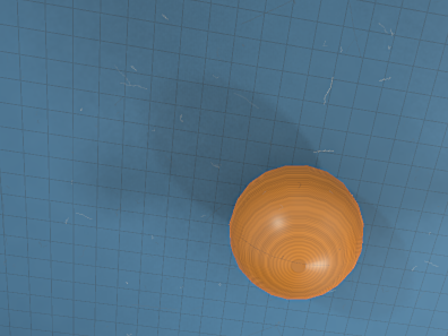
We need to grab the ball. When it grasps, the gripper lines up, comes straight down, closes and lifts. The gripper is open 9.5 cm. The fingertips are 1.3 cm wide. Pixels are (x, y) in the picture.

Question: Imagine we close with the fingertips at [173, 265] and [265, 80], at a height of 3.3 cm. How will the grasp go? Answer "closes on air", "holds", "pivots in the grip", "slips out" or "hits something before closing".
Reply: closes on air
